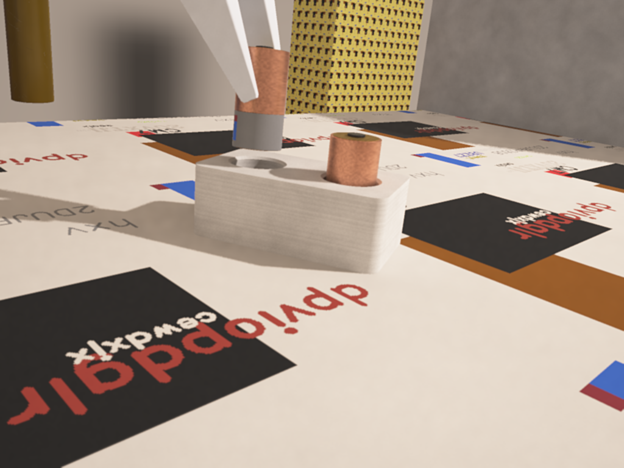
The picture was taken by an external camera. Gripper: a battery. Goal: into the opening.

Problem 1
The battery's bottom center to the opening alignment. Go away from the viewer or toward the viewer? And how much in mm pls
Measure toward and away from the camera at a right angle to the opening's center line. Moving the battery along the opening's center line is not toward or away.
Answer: Unclear from this view: somewhere between 2.0 mm away and 13.0 mm away. I'd look again from closer, or from another side.
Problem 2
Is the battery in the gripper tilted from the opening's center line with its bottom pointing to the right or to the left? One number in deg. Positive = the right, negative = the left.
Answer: -1.0
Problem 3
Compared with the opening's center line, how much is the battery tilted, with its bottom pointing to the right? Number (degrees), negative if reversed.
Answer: -1.0
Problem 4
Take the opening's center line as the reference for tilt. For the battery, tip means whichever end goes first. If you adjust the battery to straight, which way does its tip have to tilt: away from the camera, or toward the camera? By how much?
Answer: Away from the camera, 5.3 degrees
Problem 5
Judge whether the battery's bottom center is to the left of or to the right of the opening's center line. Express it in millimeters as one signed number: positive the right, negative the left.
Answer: -0.9
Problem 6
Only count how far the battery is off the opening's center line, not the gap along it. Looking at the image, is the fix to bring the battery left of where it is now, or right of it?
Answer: The fix is to bring it right.
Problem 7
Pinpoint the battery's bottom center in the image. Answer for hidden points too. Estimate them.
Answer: (256, 148)
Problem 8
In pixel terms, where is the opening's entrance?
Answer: (257, 162)
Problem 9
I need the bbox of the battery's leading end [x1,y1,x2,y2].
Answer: [232, 144, 281, 151]
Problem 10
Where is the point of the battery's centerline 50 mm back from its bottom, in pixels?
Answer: (264, 49)
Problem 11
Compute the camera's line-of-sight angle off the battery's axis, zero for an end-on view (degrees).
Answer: 84.3°
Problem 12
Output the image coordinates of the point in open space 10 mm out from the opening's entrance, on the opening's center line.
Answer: (258, 143)
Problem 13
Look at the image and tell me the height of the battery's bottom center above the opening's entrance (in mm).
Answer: 8.6 mm
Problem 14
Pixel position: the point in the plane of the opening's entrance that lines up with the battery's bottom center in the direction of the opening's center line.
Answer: (255, 164)
